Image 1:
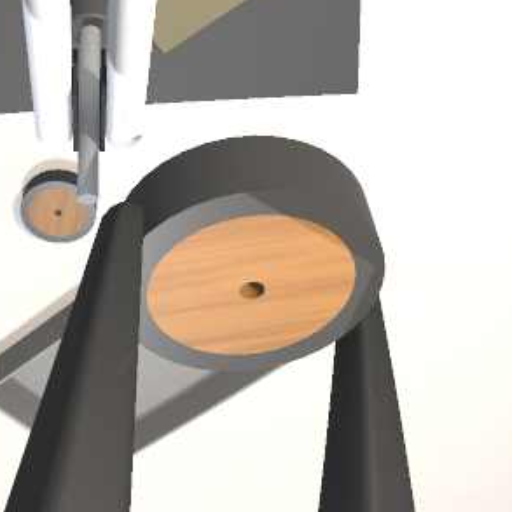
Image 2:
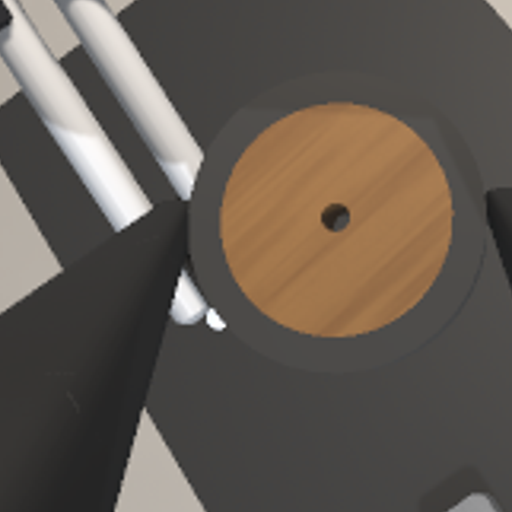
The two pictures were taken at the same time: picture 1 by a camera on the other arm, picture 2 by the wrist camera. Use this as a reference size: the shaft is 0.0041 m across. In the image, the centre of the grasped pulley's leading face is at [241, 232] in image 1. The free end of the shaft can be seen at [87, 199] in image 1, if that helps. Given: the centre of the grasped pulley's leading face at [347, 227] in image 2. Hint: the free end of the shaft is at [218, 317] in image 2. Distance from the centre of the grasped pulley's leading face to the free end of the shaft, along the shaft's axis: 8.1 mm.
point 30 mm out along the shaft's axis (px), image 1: [85, 349]
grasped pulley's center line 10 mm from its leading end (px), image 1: [248, 272]
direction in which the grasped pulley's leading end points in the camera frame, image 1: [-0.02, -0.70, 0.71]
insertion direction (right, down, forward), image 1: [0.01, -0.89, 0.45]
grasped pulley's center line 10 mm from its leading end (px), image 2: [339, 220]
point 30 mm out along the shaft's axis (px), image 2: [197, 370]
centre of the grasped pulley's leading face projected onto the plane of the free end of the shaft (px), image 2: [346, 219]
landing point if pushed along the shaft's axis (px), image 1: [238, 193]

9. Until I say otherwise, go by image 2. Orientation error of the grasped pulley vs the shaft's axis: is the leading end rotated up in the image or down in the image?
down

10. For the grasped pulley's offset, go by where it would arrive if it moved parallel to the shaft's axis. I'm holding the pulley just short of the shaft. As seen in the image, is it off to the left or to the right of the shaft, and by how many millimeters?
To the right, 23 mm

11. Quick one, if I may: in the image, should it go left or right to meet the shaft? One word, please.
left

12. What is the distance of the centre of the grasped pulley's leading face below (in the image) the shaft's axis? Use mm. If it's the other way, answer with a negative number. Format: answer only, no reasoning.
-17

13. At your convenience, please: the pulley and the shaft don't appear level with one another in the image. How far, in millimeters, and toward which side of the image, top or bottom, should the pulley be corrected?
Toward the bottom, 17 mm
